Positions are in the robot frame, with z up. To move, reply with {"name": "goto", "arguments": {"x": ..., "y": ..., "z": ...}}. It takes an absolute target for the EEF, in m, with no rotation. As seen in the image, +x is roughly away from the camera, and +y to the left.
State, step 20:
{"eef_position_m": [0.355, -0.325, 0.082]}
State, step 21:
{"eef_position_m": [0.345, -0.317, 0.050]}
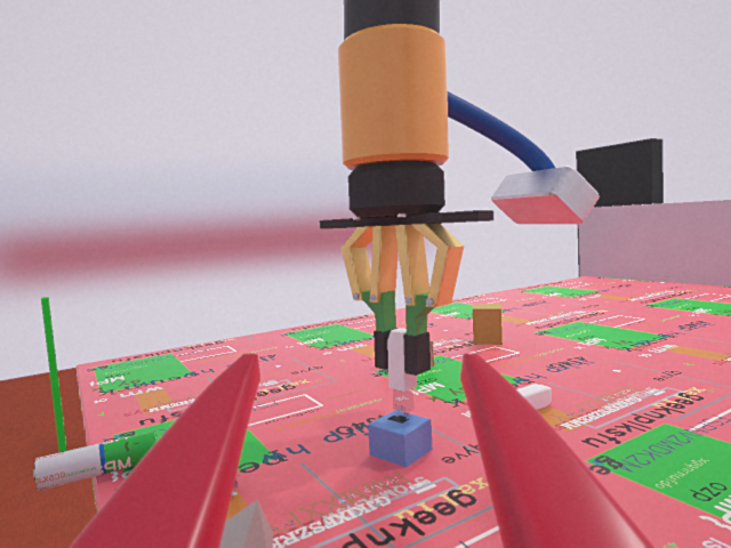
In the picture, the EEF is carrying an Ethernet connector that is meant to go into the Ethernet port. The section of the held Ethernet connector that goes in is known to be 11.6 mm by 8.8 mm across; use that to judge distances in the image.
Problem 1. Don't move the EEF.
{"name": "goto", "arguments": {"x": 0.345, "y": -0.317, "z": 0.050}}
